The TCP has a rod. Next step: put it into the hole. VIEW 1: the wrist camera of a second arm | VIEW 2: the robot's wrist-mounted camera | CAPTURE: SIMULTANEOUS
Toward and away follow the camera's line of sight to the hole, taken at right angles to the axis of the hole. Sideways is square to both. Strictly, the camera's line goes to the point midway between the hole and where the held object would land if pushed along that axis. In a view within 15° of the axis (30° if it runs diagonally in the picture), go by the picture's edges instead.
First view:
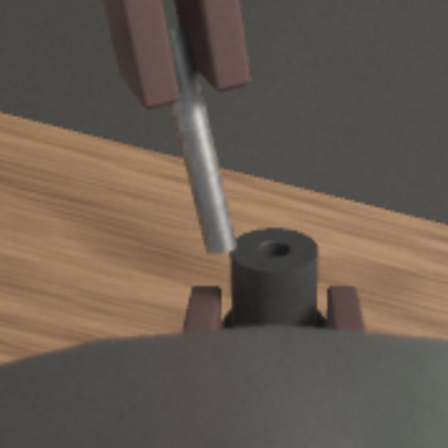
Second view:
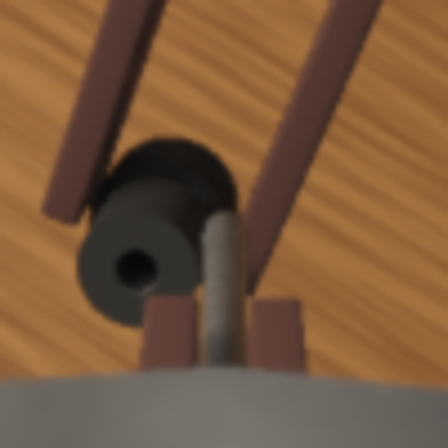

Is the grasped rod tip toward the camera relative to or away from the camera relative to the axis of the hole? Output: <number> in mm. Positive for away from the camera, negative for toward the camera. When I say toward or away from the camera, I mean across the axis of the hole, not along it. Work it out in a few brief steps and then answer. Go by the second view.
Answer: The second view: tip at (226, 230), hole at (136, 271)
The first view: tip at (221, 249), hole at (274, 249)
Let g be the gap along the axis, d the offset away from the second view's camera, and s the offset to the right in the second view
s ≈ 6.5 mm
In the second view it looks -7.5 mm out along the axis: 0.39 g + 0.92 d - 0.05 s = -7.5
In the first view it looks -0.1 mm out along the axis: 0.87 g + 0.48 d + 0.02 s = -0.1
Solving: g = 5.3 mm, d = -10.0 mm
Answer: -10.0
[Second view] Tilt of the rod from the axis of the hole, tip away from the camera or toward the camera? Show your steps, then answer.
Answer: Tip at (226, 230)
10 mm back along its center line: (224, 293)
If it were straight, that would be at (212, 266)
The difference has a component of 21.5 px away from the camera
At about 10.14 px/mm, that's 21.5 / 10.14 = 2.1 mm
Its rear end leans asin(2.1 / 10) = 12° that way, so its tip points toward the camera
Answer: toward
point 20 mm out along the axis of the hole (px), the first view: (274, 113)
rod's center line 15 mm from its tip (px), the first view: (194, 134)
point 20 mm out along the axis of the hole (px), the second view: (97, 348)
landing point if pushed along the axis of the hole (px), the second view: (233, 212)
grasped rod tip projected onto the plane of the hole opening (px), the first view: (223, 285)
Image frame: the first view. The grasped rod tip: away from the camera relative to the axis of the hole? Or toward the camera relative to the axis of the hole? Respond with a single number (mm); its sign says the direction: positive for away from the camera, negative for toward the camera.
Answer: -9.7
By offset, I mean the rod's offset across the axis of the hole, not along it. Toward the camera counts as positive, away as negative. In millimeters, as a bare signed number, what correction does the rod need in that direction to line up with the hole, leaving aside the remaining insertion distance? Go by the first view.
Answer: -9.7
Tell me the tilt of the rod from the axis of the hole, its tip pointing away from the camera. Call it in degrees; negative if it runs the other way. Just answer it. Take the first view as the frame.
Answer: -13
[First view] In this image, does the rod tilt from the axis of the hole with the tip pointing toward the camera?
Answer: yes
